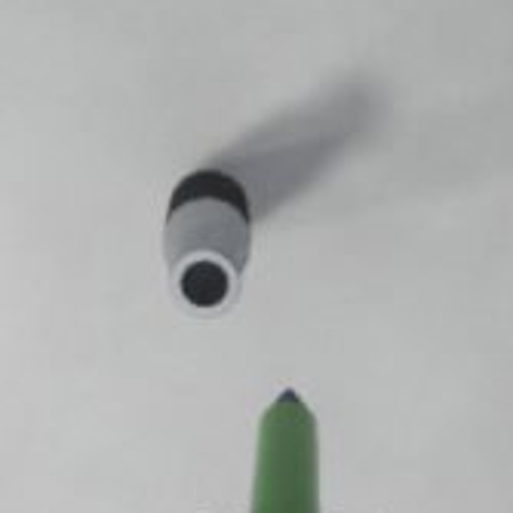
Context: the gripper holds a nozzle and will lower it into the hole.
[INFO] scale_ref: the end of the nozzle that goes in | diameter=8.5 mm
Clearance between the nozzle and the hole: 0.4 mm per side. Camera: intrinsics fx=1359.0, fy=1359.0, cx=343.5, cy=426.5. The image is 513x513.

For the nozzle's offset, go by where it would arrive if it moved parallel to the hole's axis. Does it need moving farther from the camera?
No.
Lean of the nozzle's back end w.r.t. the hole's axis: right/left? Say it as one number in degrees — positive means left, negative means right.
+3
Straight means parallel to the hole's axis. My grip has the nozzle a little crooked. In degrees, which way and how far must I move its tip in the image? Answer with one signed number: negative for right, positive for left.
3°
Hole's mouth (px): [204, 284]
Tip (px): [289, 393]
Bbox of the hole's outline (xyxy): [180, 260, 229, 307]
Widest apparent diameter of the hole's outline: 49 px
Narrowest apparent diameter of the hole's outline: 47 px
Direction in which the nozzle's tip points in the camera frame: [-0.03, -0.34, 0.94]
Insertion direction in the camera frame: [-0.08, -0.36, 0.93]
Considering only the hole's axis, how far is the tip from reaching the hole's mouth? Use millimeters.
Unclear from nearly end-on: probably 34 to 61 mm. A look from the side would settle it.
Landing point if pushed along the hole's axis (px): [279, 315]
